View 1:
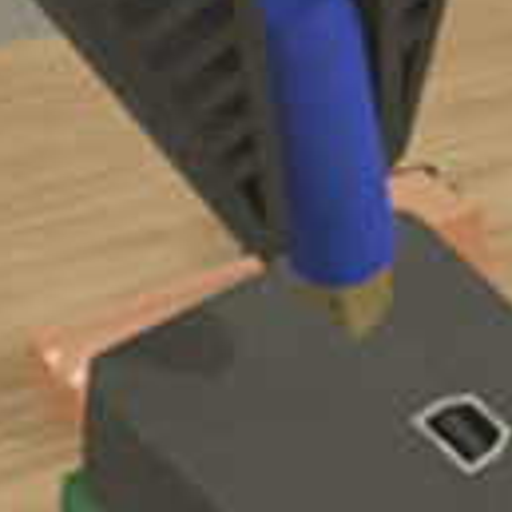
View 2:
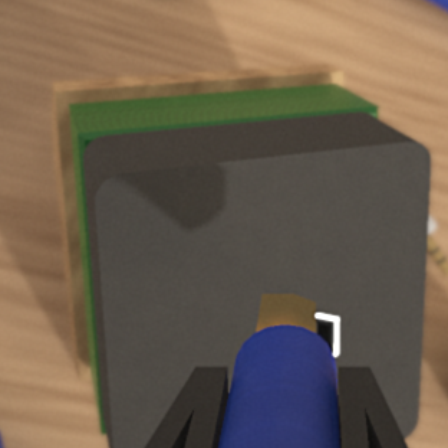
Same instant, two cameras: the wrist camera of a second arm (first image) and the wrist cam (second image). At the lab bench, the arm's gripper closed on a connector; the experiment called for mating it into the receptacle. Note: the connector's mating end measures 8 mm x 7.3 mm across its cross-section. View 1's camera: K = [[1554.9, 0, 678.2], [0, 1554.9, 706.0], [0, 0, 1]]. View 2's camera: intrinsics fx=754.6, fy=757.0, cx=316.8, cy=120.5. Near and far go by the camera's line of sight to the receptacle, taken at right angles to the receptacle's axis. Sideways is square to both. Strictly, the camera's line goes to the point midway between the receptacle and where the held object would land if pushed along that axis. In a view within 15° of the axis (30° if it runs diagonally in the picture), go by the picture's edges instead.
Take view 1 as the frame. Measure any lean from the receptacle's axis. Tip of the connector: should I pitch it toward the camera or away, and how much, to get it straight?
Toward, 17.0°

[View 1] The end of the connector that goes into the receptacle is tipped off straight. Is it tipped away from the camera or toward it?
away

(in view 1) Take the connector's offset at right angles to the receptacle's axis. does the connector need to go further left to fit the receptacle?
no

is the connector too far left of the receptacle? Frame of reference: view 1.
yes

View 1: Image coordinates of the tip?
[353, 299]

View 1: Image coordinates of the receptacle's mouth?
[466, 429]

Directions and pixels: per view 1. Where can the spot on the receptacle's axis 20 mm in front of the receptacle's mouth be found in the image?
[506, 320]

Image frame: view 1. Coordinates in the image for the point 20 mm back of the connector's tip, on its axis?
[327, 196]

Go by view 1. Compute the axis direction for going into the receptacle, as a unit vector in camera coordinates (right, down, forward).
[-0.34, 0.48, 0.81]

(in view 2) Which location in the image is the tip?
[289, 320]

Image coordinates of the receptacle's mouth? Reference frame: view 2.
[312, 341]

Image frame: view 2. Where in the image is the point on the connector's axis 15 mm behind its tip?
[284, 382]

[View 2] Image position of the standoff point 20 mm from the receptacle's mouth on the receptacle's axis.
[363, 413]

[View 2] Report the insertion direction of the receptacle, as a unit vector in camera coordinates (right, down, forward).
[-0.36, -0.25, 0.90]

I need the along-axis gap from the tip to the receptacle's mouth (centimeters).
1.54

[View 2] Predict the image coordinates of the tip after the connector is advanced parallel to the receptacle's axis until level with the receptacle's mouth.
[256, 272]

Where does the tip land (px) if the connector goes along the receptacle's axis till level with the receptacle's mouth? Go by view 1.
[332, 386]

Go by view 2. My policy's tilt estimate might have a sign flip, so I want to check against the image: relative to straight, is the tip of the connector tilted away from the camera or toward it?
The tip is tilted away from the camera.

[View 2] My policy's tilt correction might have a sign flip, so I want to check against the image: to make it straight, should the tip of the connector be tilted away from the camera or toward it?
The tip should be tilted toward the camera.
